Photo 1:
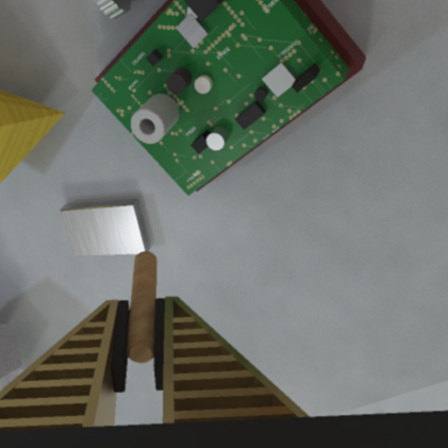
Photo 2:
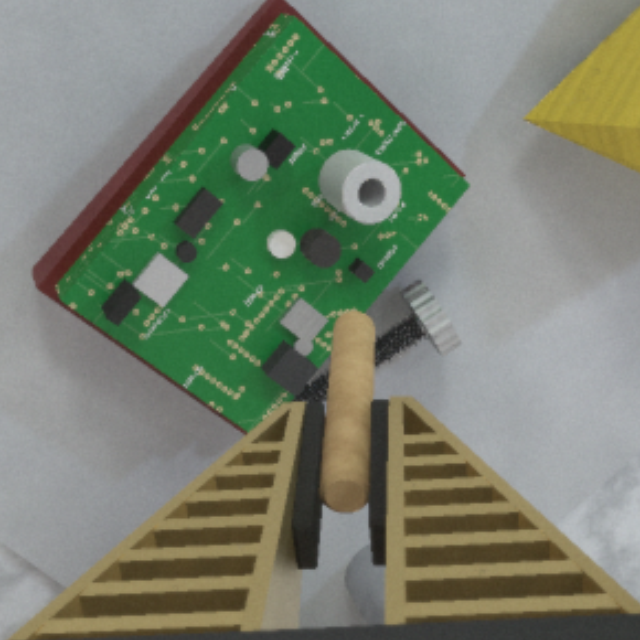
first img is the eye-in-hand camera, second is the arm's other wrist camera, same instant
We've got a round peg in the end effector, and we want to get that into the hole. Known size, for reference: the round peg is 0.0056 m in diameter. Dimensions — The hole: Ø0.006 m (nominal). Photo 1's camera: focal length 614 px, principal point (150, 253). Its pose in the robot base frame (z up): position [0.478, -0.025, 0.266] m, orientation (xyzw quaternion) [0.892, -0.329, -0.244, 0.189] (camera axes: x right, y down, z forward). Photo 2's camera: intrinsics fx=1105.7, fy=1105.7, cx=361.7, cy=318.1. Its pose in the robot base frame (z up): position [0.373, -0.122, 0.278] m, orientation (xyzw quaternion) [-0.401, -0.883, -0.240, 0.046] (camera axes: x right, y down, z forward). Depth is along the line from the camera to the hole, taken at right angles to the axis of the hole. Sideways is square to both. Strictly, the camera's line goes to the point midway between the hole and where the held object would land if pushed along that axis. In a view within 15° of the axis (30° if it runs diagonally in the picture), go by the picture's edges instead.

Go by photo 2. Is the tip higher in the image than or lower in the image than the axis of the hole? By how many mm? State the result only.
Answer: 1.4 mm lower
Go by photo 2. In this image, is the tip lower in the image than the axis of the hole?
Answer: Yes
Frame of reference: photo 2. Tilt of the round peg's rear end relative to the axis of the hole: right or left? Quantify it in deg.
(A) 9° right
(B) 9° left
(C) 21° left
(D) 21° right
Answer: C
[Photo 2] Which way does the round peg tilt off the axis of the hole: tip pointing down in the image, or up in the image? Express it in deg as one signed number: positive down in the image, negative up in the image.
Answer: -9
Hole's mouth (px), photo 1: (147, 127)
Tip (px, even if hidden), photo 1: (145, 259)
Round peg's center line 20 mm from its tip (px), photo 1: (143, 303)
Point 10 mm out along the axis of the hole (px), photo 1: (135, 138)
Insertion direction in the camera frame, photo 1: [0.38, -0.55, 0.74]
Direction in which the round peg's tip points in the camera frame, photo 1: [0.02, -0.46, 0.89]
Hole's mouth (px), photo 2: (372, 193)
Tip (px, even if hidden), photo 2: (354, 327)
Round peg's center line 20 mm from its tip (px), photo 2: (350, 405)
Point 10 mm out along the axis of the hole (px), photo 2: (390, 203)
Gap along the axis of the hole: 73.2 mm
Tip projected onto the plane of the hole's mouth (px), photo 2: (226, 211)
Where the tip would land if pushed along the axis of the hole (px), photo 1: (230, 137)
